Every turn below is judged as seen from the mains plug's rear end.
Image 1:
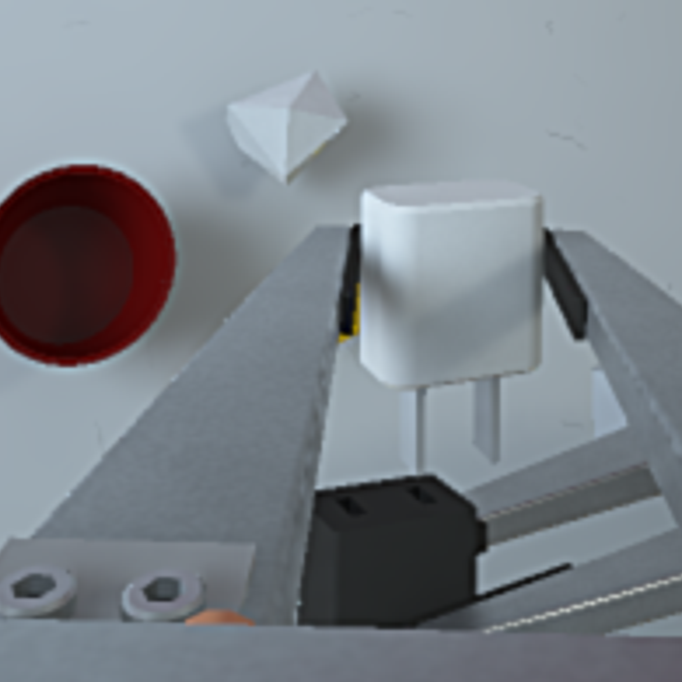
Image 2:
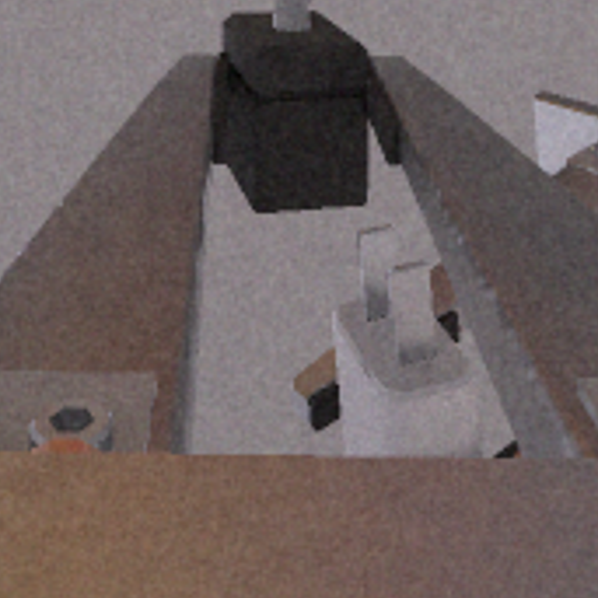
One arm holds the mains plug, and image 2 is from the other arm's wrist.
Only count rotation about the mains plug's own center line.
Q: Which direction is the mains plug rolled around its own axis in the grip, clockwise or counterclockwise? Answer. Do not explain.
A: counterclockwise
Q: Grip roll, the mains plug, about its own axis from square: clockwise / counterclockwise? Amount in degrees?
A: counterclockwise, 22.4°
